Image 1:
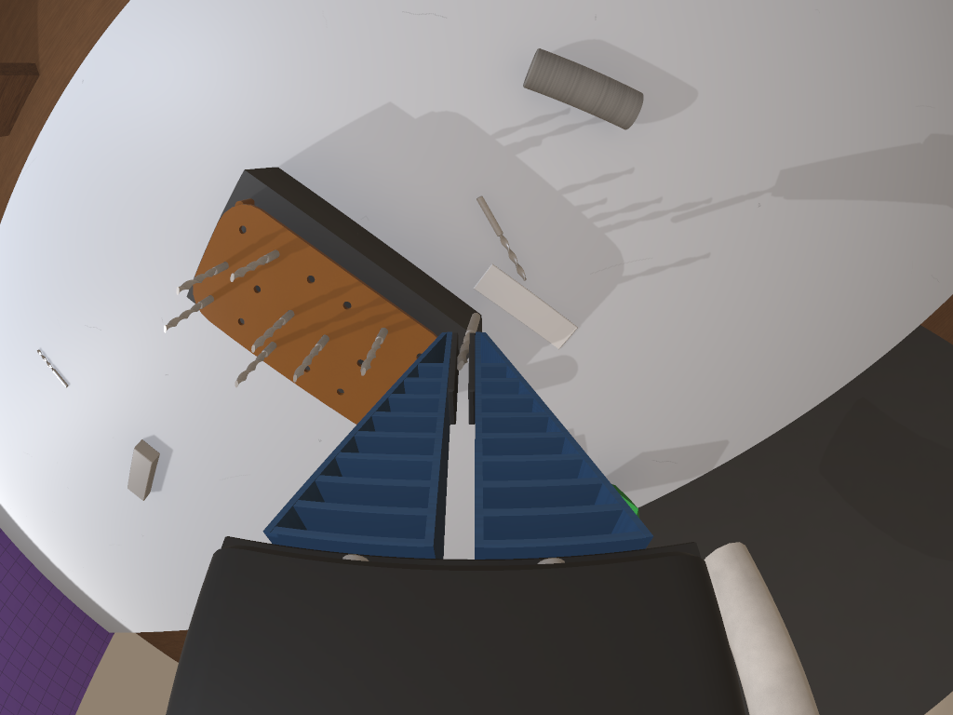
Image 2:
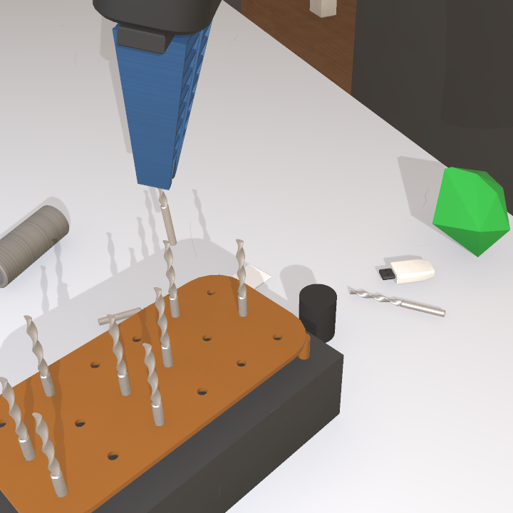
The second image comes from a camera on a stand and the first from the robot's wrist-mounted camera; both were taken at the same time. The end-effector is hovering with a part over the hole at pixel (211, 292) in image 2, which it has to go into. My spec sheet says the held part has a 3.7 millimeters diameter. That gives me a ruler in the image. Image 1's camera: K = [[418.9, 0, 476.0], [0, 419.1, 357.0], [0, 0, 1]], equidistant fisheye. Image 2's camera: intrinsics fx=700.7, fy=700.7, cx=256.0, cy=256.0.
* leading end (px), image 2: [173, 243]
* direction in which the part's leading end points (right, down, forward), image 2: [0.09, 0.74, 0.67]
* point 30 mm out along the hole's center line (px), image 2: [206, 237]
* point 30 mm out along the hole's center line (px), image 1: [411, 390]
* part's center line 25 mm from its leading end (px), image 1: [469, 336]
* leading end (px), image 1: [476, 316]
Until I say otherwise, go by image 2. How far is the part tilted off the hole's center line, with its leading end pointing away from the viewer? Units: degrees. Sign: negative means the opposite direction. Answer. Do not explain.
4
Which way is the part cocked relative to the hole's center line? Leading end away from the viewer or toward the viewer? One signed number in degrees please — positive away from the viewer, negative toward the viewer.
4
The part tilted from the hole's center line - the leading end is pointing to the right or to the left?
right
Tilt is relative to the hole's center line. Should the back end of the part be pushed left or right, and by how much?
Right, 5°
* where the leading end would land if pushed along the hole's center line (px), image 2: [174, 255]
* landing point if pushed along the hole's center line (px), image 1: [476, 311]
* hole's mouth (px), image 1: [420, 357]
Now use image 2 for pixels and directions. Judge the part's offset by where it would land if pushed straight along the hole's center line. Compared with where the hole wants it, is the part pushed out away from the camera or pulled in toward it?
Pushed out
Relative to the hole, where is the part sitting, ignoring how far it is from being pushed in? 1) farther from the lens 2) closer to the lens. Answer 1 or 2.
1
